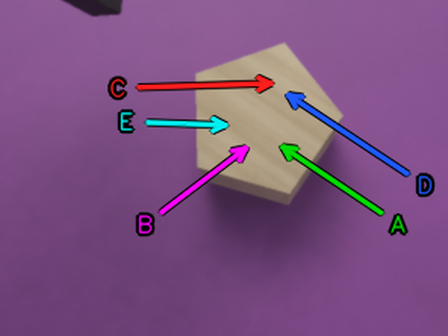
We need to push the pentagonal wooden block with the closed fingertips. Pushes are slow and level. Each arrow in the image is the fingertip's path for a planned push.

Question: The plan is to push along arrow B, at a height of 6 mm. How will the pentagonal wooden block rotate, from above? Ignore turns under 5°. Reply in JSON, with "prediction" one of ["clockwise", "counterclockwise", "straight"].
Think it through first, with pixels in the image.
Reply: The push goes from (161, 212) to (245, 148).
In the image, it goes mostly right.
The center of mass is at (262, 127). Projected to the push's height, it's at (263, 134).
The push's line passes through the center of mass.
Pushing right, through the center of mass, slides it with almost no turn.
Answer: {"prediction": "straight"}
